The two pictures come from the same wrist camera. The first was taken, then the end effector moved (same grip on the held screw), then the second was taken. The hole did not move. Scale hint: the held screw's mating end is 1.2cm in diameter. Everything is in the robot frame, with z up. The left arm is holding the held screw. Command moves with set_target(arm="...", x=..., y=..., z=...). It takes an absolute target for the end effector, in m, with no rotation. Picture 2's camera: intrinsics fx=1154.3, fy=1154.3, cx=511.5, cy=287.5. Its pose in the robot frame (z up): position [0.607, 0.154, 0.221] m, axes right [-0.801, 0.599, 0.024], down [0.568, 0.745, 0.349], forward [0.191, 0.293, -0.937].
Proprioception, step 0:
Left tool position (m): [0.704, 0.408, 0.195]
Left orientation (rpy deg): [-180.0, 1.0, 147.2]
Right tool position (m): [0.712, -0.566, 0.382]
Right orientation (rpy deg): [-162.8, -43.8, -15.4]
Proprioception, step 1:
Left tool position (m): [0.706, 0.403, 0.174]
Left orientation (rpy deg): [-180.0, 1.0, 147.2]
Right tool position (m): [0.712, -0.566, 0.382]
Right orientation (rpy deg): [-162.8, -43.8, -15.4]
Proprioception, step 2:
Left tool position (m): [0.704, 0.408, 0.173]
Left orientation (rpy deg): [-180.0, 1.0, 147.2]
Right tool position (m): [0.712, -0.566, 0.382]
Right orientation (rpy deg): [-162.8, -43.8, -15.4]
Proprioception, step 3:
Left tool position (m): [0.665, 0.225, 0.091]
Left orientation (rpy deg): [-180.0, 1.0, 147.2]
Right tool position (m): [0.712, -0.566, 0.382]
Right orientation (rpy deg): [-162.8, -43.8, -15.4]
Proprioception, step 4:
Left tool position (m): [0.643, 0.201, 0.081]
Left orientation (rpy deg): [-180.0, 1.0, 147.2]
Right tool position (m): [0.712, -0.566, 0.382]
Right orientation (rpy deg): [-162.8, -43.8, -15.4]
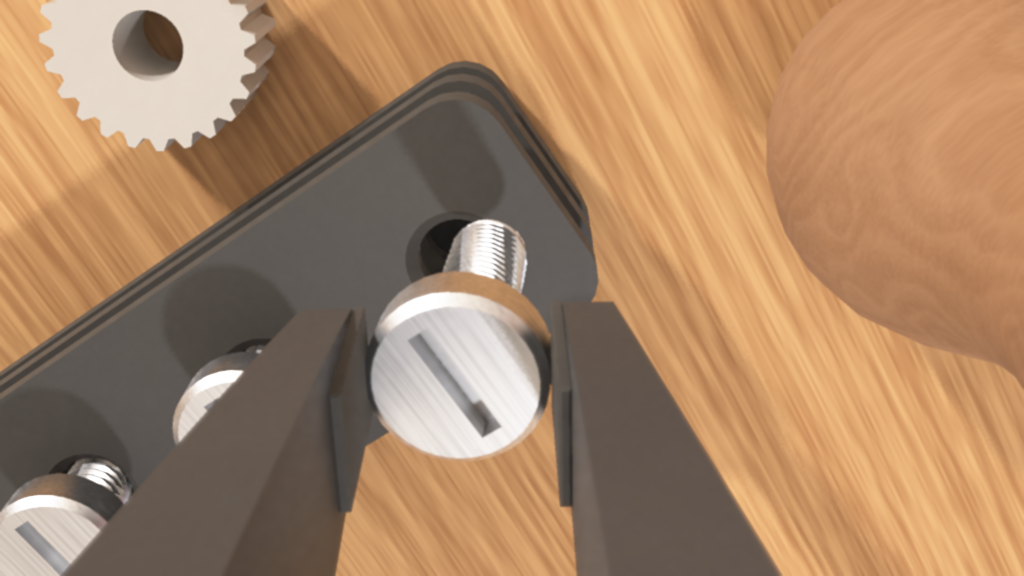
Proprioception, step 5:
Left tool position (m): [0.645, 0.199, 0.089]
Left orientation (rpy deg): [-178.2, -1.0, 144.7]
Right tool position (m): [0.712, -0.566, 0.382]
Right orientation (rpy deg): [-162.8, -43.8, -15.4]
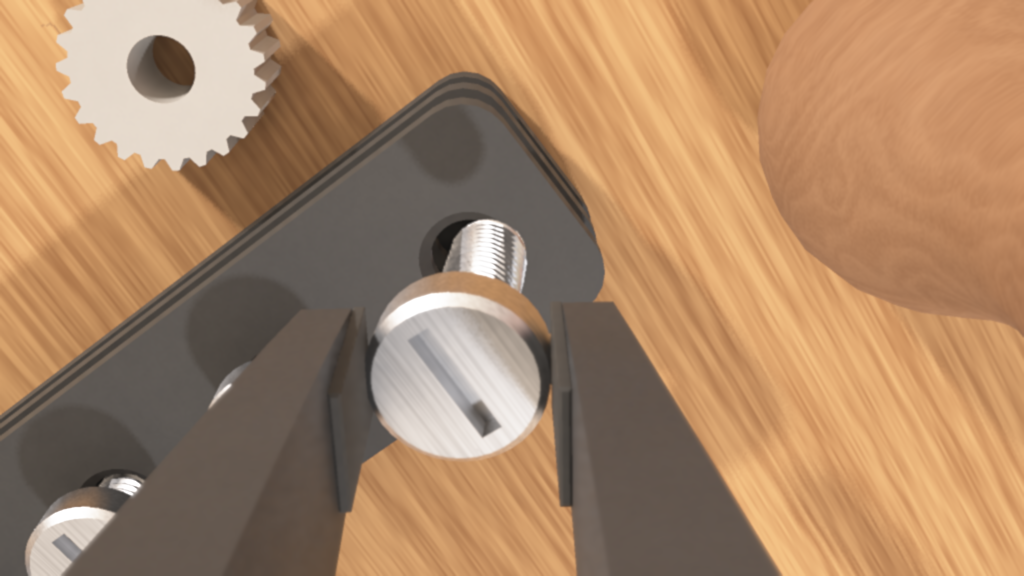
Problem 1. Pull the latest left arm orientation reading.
[-178.2, -1.0, 144.7]

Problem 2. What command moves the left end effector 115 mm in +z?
set_target(arm="left", x=0.645, y=0.199, z=0.204)
